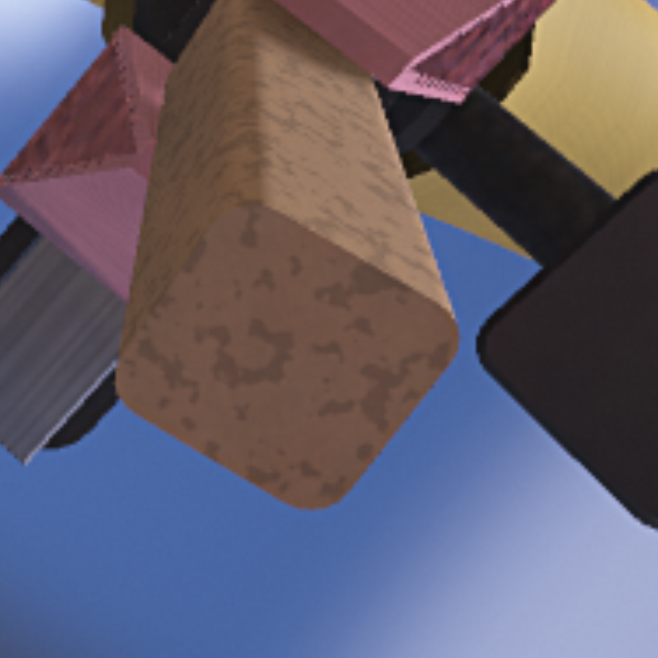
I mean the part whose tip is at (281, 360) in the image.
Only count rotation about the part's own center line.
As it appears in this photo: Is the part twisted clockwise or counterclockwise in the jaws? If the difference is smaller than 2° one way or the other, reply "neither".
counterclockwise

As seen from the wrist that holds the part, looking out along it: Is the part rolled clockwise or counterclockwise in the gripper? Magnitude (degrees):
7.8° clockwise

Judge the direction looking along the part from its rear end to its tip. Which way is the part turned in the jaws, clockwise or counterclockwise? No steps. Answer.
clockwise

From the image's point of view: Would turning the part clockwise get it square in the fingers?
yes
